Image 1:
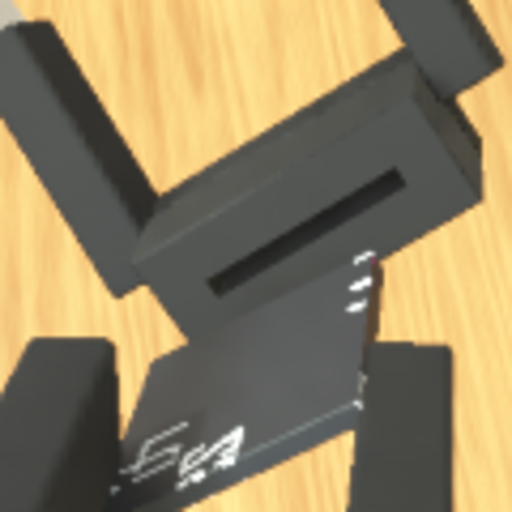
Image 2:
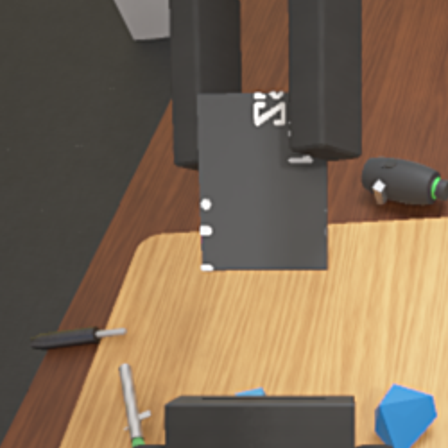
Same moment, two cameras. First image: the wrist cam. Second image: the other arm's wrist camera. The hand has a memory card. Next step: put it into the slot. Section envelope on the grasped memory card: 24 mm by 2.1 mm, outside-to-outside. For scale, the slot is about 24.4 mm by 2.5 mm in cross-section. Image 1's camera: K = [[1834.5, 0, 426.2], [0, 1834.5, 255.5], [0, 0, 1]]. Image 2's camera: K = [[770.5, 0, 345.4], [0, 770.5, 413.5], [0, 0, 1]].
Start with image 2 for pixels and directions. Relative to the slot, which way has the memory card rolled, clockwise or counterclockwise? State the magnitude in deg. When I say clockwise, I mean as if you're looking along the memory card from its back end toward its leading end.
Clockwise, 4.3°
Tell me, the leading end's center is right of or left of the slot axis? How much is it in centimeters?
Right, 0.07 cm
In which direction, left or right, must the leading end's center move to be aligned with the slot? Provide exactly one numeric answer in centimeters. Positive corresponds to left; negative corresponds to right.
+0.07
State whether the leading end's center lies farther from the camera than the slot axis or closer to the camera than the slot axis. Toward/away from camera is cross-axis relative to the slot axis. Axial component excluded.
Closer
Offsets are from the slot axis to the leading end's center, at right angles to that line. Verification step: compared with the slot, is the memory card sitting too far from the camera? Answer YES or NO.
NO
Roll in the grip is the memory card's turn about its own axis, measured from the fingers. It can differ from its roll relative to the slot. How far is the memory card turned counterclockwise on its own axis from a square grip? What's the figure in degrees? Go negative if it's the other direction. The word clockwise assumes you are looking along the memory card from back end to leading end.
+28.7
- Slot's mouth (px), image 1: (305, 233)
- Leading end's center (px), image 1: (266, 314)
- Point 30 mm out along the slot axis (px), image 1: (281, 348)
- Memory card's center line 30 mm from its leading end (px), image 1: (231, 464)
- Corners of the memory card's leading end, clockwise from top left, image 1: (151, 359), (373, 250), (384, 268), (162, 377)
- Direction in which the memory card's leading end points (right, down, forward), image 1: [0.01, -0.36, 0.93]
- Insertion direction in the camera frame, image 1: [0.01, -0.36, 0.93]
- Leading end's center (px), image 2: (265, 270)
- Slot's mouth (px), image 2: (263, 398)
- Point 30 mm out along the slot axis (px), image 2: (261, 243)
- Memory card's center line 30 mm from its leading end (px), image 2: (262, 105)
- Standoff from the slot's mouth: 2.48 cm
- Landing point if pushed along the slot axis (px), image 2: (267, 400)
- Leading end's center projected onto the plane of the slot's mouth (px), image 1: (288, 223)
